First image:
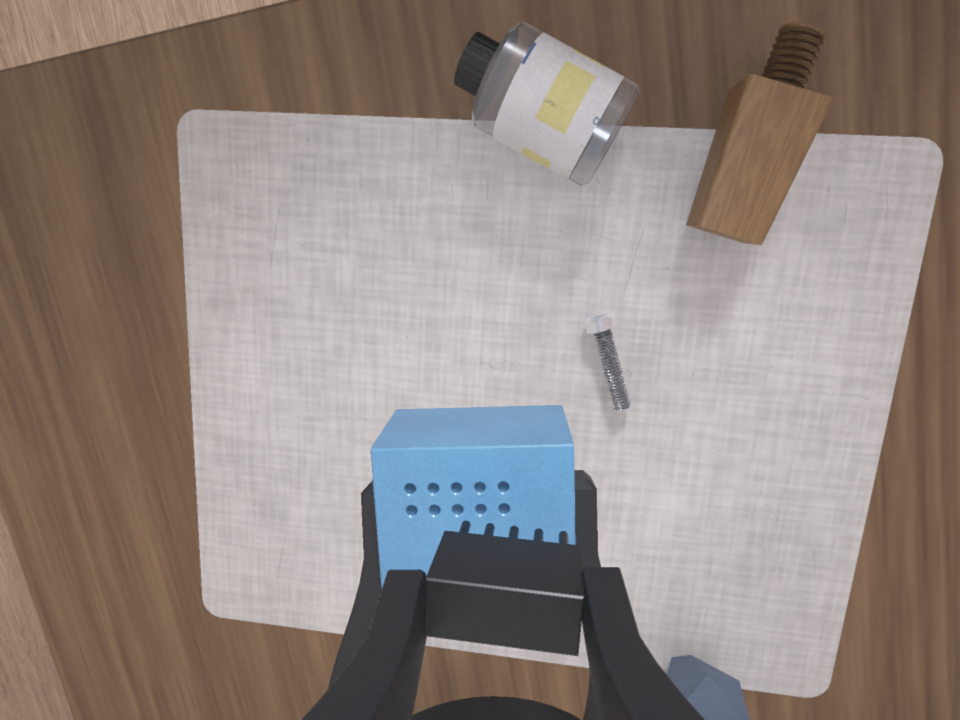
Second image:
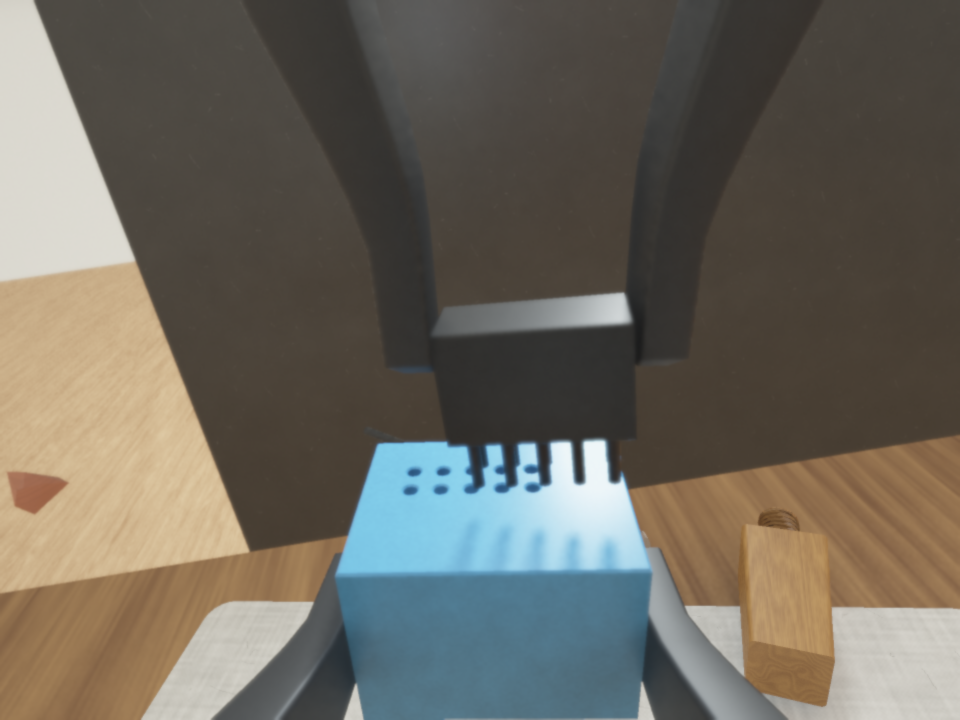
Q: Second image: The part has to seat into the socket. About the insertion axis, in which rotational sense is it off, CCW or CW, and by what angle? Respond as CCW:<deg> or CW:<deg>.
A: CW:5
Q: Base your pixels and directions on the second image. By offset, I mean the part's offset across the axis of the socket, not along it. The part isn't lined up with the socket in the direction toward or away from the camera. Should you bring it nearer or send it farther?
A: Farther
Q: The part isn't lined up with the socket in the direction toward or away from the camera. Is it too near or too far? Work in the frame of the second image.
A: Too near
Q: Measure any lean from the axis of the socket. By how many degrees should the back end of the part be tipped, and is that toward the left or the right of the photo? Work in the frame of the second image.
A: 5°, toward the right.
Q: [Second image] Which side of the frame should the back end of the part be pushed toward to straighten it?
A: Right
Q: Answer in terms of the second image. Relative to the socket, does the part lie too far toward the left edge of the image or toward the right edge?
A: It lies too far toward the right edge.
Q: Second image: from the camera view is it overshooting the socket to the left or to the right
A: to the right
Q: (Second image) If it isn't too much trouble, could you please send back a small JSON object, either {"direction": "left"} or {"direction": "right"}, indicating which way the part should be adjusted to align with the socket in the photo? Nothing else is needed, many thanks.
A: {"direction": "left"}
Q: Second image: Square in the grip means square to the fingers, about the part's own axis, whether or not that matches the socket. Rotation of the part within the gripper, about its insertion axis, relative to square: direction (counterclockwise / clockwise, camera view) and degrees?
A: clockwise, 5°
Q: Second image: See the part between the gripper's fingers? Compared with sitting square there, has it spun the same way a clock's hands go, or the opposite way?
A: It has spun the same way as a clock's hands, by 5°.
